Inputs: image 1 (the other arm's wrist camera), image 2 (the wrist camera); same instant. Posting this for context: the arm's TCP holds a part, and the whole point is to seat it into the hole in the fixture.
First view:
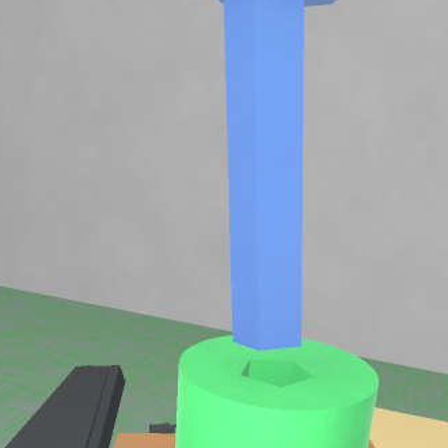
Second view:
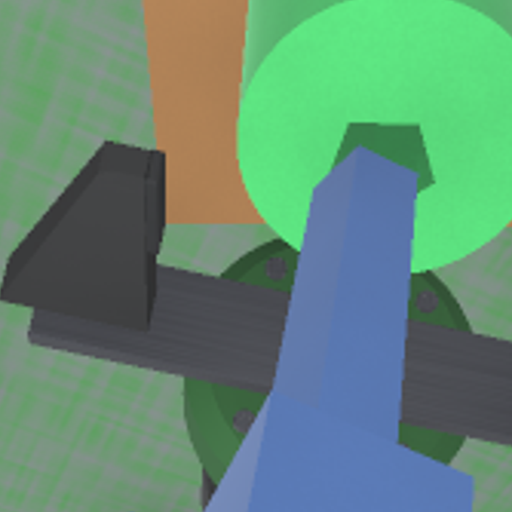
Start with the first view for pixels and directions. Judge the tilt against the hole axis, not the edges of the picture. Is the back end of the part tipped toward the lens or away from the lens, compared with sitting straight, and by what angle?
Away from the lens, 4.1°

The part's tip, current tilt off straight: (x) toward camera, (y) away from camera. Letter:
x

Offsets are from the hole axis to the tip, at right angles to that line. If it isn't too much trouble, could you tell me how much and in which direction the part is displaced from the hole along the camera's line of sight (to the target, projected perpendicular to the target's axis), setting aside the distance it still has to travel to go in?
1 mm toward the camera

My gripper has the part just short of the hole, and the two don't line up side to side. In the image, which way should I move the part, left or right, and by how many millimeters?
Right, 2 mm

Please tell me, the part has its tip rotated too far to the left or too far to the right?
Too far to the right.

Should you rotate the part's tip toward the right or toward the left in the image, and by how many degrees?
Toward the left, 6.0°
